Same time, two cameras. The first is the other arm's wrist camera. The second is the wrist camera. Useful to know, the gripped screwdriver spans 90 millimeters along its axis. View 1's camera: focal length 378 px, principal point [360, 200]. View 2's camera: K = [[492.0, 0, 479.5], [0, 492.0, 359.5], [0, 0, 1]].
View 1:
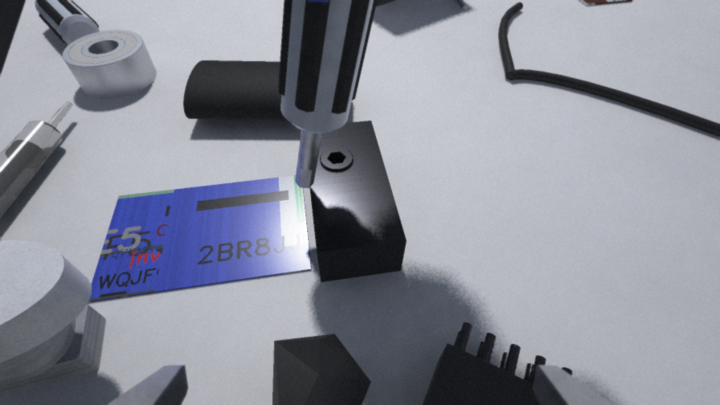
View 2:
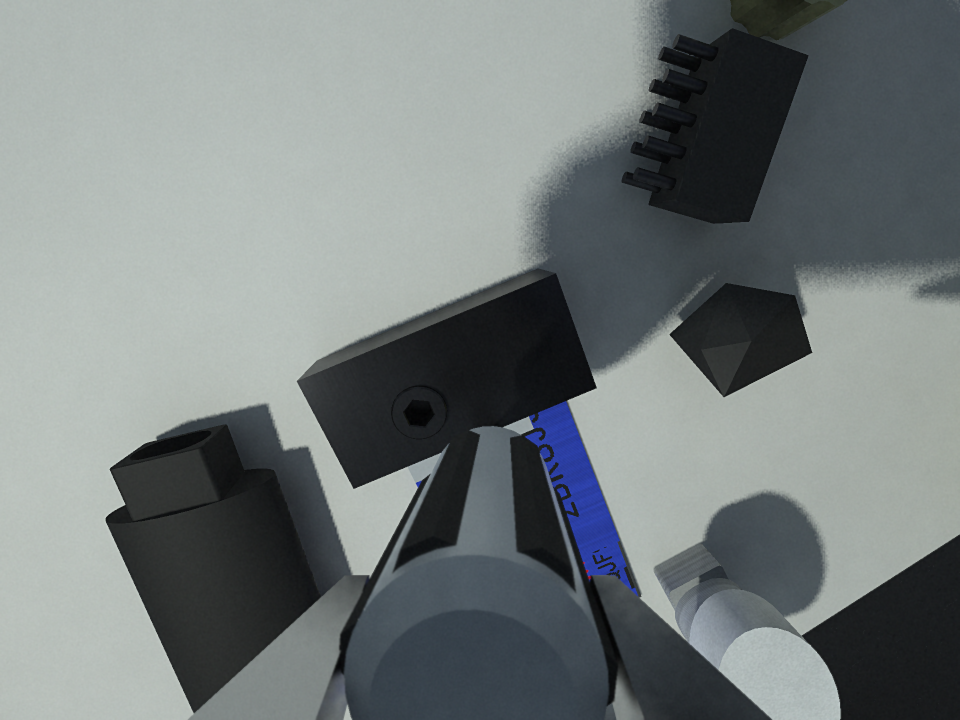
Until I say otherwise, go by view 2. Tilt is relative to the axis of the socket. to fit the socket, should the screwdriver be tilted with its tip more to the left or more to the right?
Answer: left

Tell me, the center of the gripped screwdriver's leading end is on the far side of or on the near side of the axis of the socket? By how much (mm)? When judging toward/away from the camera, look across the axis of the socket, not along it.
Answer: 10.2 mm to the far side

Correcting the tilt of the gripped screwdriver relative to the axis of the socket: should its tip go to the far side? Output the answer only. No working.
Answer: No

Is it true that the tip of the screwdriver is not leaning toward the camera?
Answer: Yes
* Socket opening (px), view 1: [336, 157]
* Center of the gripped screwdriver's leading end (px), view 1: [304, 183]
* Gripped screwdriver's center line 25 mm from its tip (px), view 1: [311, 131]
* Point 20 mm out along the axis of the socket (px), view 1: [334, 120]
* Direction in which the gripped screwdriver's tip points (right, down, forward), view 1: [-0.21, 0.70, 0.68]
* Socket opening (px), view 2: [419, 413]
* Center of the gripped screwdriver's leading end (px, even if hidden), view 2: [494, 443]
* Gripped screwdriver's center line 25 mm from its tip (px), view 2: [491, 471]
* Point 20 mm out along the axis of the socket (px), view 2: [416, 445]
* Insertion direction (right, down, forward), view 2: [-0.09, -0.24, 0.97]
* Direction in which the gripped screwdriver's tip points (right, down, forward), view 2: [0.05, -0.07, 1.00]
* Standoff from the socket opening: 2.1 mm
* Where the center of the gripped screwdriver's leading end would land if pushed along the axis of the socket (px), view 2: [493, 440]
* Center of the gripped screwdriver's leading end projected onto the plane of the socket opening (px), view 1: [304, 186]
